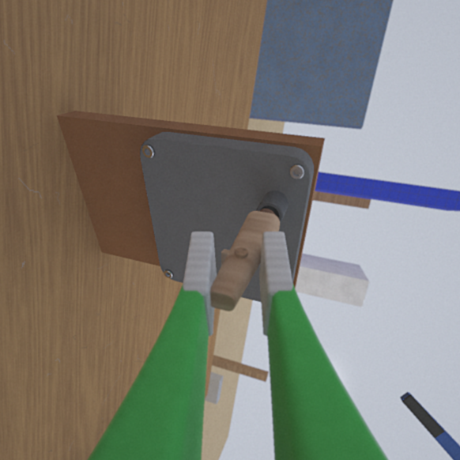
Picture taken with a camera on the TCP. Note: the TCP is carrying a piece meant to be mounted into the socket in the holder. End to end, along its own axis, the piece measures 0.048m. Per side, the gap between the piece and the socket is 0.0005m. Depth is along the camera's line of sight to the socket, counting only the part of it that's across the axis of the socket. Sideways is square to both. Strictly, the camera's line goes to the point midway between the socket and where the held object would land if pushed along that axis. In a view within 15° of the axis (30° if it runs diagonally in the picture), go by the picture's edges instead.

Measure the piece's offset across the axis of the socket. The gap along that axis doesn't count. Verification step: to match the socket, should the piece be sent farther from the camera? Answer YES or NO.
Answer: YES
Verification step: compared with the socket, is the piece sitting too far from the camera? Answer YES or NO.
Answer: NO
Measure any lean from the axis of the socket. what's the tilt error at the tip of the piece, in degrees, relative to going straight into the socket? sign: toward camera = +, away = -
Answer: -2°
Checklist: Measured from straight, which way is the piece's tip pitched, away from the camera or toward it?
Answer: The tip is pitched 2° away from the camera.
